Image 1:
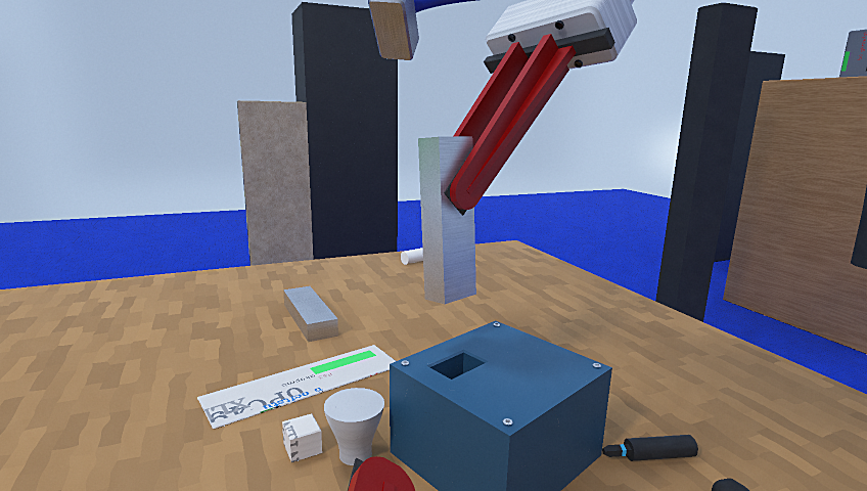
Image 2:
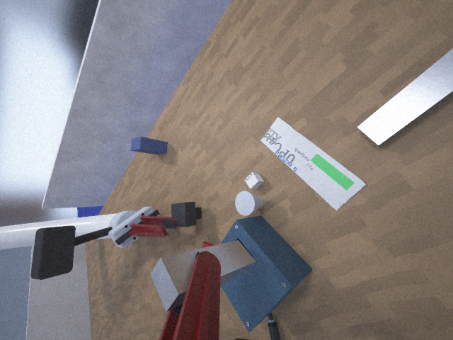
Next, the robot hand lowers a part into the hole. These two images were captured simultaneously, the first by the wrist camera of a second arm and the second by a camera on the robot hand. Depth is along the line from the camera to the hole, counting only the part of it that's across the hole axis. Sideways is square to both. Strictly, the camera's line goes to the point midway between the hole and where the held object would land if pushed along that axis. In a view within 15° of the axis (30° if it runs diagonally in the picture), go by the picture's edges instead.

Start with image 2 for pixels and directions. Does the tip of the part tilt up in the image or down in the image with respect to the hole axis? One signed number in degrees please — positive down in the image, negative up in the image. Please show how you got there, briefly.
Tip at (242, 256)
50 mm back along its center line: (203, 269)
If it were straight, that would be at (199, 273)
The difference has a component of 2.0 px up in the image
At about 1.55 px/mm, that's 2.0 / 1.55 = 1.3 mm
Its tail end leans asin(1.3 / 50) = 1° that way, so its tip points down in the image
So: 1
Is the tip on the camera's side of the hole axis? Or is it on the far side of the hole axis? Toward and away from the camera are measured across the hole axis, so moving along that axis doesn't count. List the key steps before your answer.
Image 2: tip at (242, 256), hole at (241, 251)
Image 1: tip at (450, 296), hole at (457, 363)
Let g be the gap along the axis, d the offset away from image 2's camera, and s the offset downward in image 2
s ≈ 4.0 mm
In image 2 it looks 0.2 mm out along the axis: 0.66 g + 0.75 d - 0.01 s = 0.2
In image 1 it looks 34.4 mm out along the axis: 0.88 g - 0.44 d + 0.18 s = 34.4
Solving: g = 26.7 mm, d = -23.2 mm
So: Camera's side
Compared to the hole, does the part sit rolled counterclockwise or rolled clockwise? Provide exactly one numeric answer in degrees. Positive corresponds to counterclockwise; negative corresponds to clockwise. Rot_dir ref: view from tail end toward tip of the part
1
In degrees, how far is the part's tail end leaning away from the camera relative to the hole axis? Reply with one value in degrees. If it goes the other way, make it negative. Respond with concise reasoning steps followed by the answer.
If it were straight, the part would be seen about 41° from end-on
It's seen about 35° from end-on
Its tail end leans 41 - 35 = 6° towards the camera, so its tip points away from the camera
So: -6
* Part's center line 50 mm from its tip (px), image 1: (447, 202)
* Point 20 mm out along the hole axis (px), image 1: (459, 326)
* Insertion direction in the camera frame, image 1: [-0.02, 0.96, 0.26]
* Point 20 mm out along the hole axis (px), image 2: (228, 256)
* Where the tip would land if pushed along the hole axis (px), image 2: (258, 249)
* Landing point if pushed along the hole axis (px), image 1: (449, 342)
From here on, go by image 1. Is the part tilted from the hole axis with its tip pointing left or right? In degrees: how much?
Right, 4 degrees
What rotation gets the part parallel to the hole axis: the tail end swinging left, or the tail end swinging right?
Right
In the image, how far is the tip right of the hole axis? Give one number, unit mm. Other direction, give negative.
-4.8
